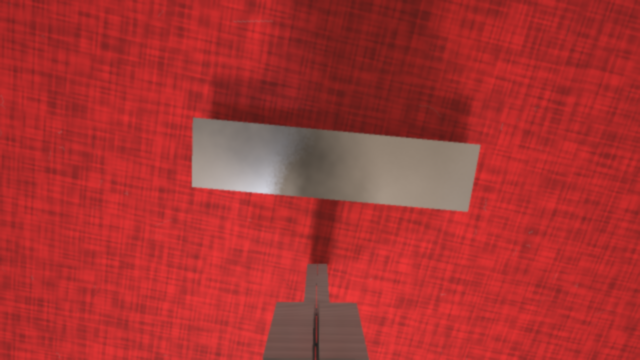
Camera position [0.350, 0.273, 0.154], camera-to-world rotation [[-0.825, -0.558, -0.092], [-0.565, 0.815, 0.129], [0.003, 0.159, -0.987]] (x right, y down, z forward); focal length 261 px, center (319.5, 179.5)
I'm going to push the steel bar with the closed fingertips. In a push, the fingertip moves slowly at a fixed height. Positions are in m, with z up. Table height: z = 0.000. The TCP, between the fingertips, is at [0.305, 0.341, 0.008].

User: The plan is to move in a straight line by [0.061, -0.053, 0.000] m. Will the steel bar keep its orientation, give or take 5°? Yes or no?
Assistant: No

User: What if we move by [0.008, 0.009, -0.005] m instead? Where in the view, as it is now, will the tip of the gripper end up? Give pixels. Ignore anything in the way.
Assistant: [297, 274]
